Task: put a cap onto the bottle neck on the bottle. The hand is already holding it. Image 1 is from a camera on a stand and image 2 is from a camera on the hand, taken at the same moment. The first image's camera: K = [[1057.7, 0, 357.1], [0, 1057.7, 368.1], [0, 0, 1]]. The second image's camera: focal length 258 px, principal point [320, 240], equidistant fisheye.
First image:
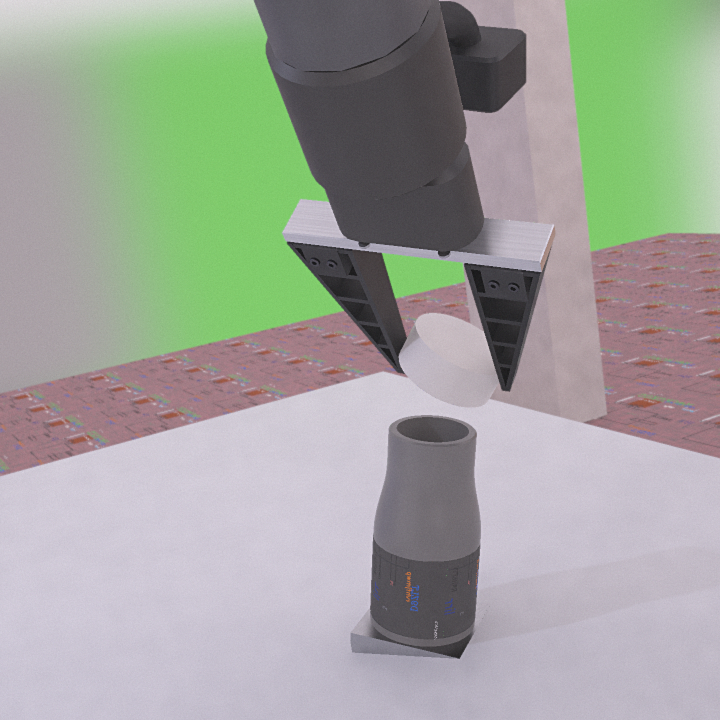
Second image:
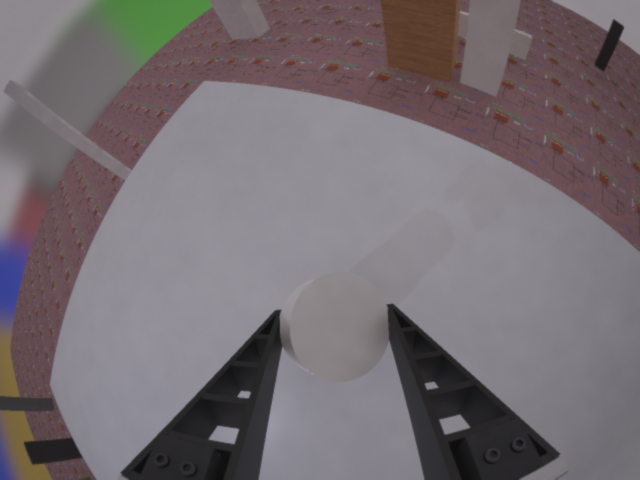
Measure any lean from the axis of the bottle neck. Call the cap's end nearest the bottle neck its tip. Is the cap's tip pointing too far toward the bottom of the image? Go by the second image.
No
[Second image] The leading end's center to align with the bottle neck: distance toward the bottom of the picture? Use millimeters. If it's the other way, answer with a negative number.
-0.7
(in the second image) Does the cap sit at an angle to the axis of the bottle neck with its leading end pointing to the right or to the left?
Left
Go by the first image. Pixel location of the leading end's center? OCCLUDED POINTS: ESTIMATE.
[444, 375]
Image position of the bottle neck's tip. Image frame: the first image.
[432, 429]
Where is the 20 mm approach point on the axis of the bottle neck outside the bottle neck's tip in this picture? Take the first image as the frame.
[434, 389]
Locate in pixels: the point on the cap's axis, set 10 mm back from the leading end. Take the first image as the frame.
[453, 358]
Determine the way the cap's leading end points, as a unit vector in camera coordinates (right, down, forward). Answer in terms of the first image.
[-0.39, 0.79, 0.48]
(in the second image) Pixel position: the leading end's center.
[326, 326]
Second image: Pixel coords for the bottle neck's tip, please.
[320, 326]
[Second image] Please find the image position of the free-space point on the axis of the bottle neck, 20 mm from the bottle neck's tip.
[317, 325]
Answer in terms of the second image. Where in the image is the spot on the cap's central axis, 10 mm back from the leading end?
[335, 326]
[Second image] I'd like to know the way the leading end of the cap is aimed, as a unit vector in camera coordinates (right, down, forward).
[-0.37, 0.29, 0.88]
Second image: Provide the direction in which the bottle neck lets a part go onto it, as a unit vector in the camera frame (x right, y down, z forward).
[0.06, 0.35, 0.94]
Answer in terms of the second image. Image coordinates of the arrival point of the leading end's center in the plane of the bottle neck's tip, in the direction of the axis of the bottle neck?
[328, 327]
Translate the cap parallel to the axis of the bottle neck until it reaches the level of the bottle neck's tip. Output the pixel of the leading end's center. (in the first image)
[441, 431]
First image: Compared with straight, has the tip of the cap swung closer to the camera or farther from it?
farther
